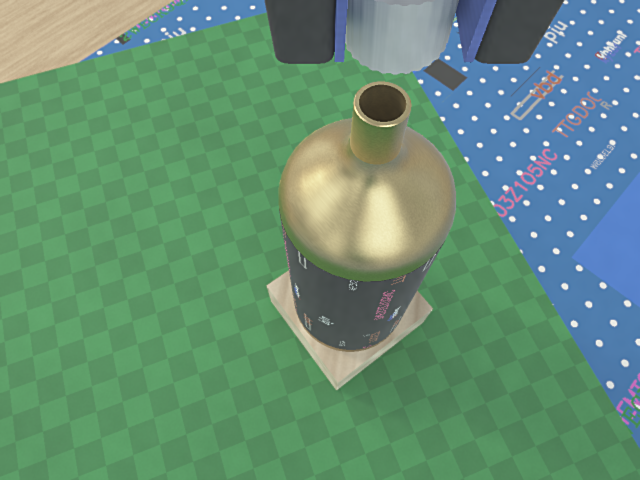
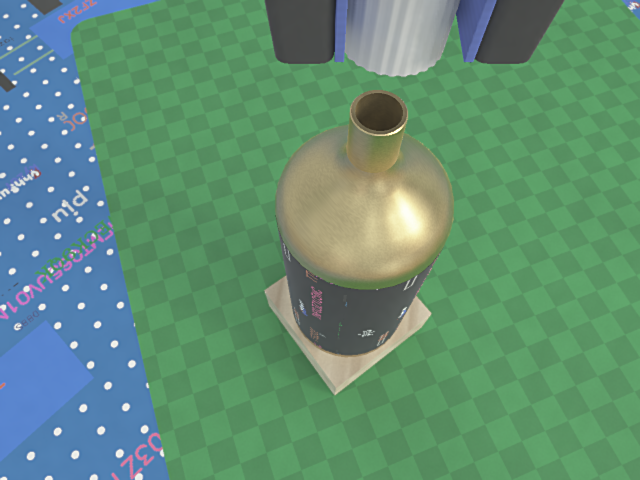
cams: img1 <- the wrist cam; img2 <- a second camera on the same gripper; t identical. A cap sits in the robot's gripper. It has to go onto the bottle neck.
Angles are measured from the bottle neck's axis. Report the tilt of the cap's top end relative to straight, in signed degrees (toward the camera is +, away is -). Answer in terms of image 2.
-5°
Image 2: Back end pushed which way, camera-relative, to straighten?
Toward the camera.
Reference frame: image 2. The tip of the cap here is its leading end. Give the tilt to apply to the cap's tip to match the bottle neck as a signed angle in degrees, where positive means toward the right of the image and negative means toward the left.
+2°
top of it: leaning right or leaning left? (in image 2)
right
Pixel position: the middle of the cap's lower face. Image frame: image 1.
(395, 31)
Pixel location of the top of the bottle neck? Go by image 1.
(382, 102)
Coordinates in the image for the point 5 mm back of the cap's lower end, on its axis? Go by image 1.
(398, 5)
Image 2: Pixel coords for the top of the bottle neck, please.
(379, 111)
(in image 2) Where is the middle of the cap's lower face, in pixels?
(390, 38)
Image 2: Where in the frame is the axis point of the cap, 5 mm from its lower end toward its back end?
(397, 9)
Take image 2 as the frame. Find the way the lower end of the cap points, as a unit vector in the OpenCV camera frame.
[-0.05, 0.48, 0.87]
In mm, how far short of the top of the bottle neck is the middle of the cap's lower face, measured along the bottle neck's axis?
16.5 mm
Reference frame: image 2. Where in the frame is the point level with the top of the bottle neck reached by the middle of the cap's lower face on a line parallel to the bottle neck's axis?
(378, 110)
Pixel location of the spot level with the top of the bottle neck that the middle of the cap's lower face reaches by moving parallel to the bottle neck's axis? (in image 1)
(382, 103)
